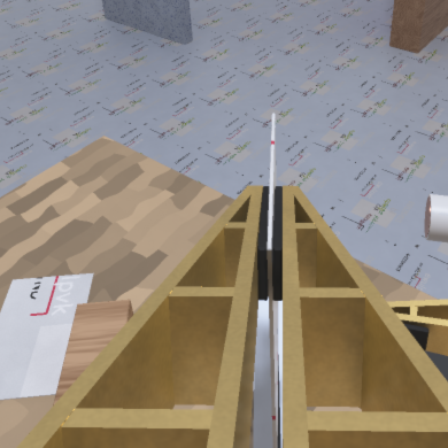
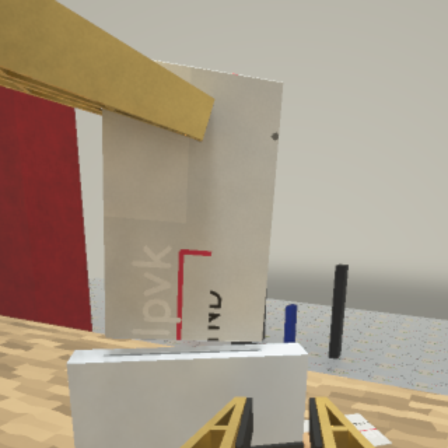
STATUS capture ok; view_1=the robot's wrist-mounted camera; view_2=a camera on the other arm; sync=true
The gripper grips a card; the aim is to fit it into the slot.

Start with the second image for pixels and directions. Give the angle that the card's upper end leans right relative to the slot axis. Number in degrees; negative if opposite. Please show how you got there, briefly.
Tip at (186, 340)
50 mm back along its center line: (192, 192)
If it were straight, that would be at (184, 191)
The difference has a component of 7.8 px right
At about 3.17 px/mm, that's 7.8 / 3.17 = 2.5 mm
Its upper end leans asin(2.5 / 50) = 3° that way, so its tip points left
So: 3
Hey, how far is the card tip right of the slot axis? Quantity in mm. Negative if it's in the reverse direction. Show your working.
Tip at (186, 340), slot at (185, 352)
Gap along the axis ≈ 4.7 mm
Pushed straight in, it lands at (187, 352)
Its miss has a component of 1.3 px right
Scale that way ≈ 2.86 px/mm
Offset = 1.3 / 2.86 = 0.5 mm
So: 0.5
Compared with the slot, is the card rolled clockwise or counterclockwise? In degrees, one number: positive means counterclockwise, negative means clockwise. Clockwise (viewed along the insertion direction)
-2
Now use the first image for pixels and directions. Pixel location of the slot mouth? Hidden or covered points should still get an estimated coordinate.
(276, 402)
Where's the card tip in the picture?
(276, 392)
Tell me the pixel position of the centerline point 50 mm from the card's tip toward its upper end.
(274, 277)
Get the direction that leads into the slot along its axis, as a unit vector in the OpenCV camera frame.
[0.01, 0.85, 0.53]
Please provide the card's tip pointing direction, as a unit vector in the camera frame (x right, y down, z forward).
[0.02, 0.87, 0.49]
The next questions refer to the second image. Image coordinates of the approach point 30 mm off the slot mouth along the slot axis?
(184, 268)
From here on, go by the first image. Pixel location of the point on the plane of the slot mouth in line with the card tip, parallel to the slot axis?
(276, 401)
